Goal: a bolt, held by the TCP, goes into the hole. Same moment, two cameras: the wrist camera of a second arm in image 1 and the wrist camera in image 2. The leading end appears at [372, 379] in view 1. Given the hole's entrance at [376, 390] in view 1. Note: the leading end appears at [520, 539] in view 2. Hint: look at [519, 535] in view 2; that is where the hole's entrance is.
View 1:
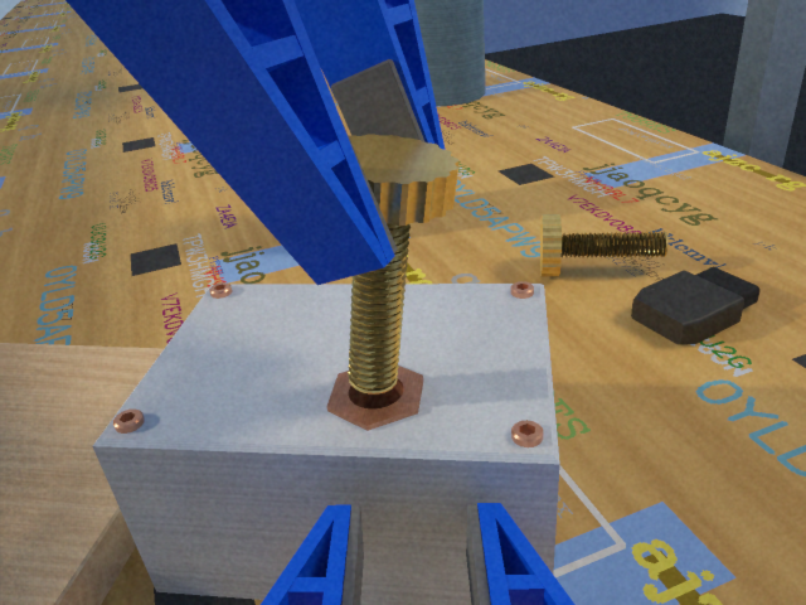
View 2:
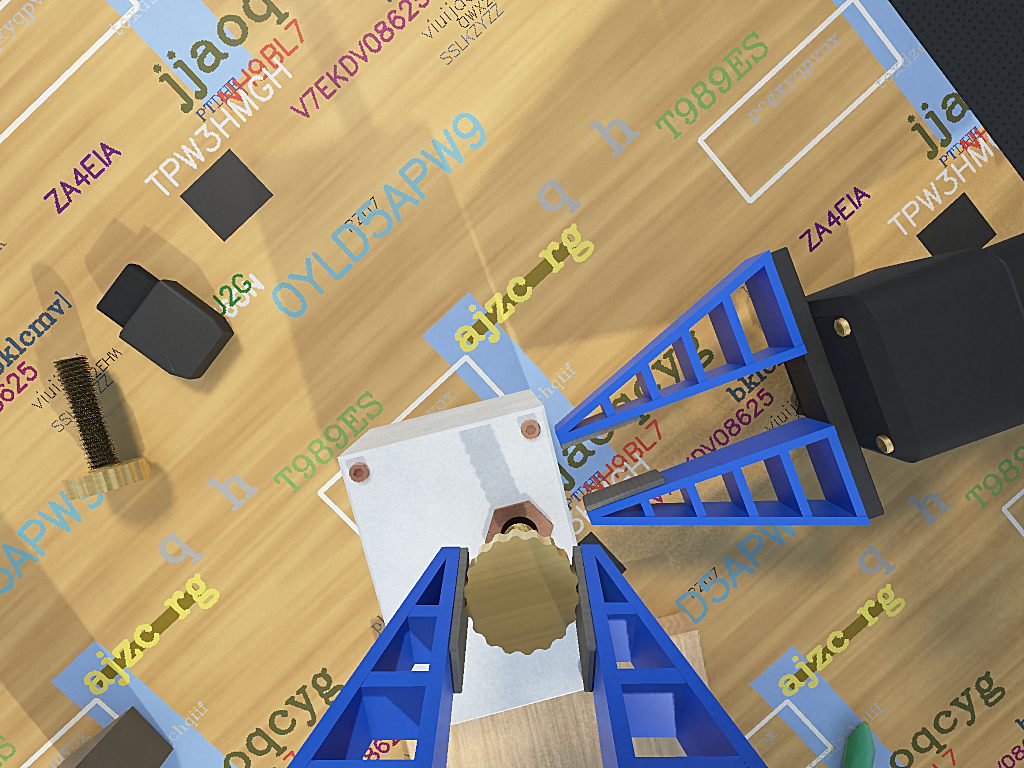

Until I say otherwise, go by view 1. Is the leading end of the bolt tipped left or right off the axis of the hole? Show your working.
Leading end at [372, 379]
30 mm back along its center line: [381, 244]
If it were straight, that would be at [354, 245]
The difference has a component of 26.2 px right
At about 5.67 px/mm, that's 26.2 / 5.67 = 4.6 mm
Its back end leans asin(4.6 / 30) = 9° that way, so its leading end points left
Final answer: Left
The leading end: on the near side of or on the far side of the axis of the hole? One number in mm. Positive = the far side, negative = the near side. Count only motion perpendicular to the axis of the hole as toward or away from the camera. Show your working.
View 1: leading end at [372, 379], hole at [376, 390]
View 2: leading end at [520, 539], hole at [519, 535]
Let g be the gap along the axis, d the offset away from view 1's camera, and s the offset to the right in view 1
s ≈ -0.4 mm
In view 1 it looks 2.2 mm out along the axis: 0.78 g + 0.63 d = 2.2
In view 2 it looks -0.1 mm across the axis (right is positive): -0.95 d - 0.31 s = -0.1
Solving: g = 2.6 mm, d = 0.2 mm
Final answer: 0.2
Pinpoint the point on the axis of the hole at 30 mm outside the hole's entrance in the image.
[358, 259]
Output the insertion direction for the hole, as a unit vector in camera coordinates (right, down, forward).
[0.08, 0.85, 0.52]
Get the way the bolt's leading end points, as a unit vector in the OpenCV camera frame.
[-0.07, 0.85, 0.52]
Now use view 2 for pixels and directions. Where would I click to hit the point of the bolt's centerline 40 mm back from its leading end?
[521, 585]
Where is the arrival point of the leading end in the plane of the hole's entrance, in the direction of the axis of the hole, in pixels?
[519, 536]
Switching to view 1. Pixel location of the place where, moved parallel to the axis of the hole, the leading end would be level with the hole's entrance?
[374, 390]
